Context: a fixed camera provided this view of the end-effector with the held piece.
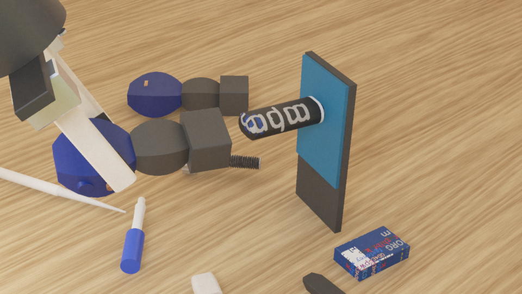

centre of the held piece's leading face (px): (223, 137)
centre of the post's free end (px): (244, 127)
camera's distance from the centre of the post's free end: 46.0 cm
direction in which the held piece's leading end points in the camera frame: [0.94, -0.15, 0.29]
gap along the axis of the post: 13.8 mm
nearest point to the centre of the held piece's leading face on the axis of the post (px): (223, 132)
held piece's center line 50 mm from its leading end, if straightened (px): (142, 158)
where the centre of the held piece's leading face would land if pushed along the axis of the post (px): (244, 131)
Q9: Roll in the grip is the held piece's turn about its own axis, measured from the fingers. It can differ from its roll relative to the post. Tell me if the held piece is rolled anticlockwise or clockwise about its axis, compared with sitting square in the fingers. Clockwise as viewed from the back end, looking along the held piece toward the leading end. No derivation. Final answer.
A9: clockwise
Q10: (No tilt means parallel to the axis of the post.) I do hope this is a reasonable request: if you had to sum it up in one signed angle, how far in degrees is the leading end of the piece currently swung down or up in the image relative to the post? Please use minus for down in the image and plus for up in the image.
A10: -5°
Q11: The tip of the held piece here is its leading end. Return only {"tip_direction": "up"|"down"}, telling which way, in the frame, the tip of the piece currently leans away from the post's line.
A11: {"tip_direction": "down"}
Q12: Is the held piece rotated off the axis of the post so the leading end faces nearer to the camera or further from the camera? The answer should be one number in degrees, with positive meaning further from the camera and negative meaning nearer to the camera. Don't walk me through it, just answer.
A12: -8
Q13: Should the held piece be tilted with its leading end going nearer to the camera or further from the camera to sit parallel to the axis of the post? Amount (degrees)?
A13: further, 8°
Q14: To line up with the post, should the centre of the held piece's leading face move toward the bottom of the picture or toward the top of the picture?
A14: up
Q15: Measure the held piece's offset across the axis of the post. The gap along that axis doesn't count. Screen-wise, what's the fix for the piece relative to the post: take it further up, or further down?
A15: Take it further up on the screen.
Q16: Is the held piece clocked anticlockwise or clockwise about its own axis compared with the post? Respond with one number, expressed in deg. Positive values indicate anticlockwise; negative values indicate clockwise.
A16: -18
